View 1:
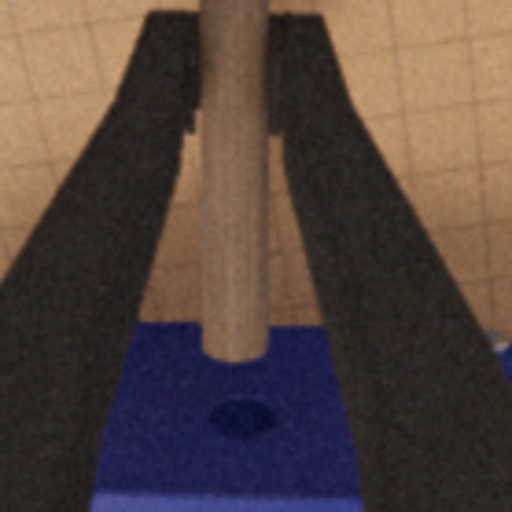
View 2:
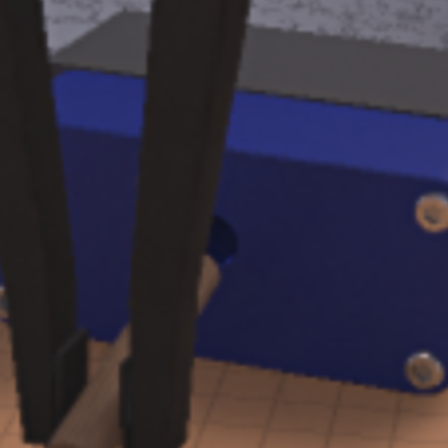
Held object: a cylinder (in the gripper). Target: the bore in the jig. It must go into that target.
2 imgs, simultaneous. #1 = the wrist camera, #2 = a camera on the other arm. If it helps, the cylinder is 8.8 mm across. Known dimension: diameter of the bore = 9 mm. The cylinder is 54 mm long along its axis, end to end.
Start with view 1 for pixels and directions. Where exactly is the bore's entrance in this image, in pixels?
(243, 415)
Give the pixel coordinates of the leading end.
(235, 346)
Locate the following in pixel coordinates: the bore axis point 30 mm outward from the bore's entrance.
(247, 235)
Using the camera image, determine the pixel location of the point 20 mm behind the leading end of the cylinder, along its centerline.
(234, 209)
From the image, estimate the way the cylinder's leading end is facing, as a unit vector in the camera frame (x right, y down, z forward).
[0.00, 0.97, 0.26]
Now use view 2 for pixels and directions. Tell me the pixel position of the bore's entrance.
(210, 240)
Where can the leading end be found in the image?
(193, 272)
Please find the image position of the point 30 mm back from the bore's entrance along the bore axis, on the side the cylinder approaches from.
(143, 307)
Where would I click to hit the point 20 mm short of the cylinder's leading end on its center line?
(151, 339)
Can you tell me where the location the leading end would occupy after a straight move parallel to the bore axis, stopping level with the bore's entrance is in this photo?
(218, 247)
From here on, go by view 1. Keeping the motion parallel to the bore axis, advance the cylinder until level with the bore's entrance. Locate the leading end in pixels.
(234, 410)
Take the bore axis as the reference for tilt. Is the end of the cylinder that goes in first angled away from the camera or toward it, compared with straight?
toward
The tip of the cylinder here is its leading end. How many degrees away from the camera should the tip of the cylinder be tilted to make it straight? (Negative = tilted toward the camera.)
10°
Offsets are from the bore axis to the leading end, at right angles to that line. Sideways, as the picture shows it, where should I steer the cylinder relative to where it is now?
Further right
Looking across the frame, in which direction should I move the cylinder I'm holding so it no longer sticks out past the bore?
To the right.
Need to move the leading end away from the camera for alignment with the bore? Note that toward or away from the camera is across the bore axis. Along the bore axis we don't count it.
No
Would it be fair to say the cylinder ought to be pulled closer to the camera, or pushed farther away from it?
pulled
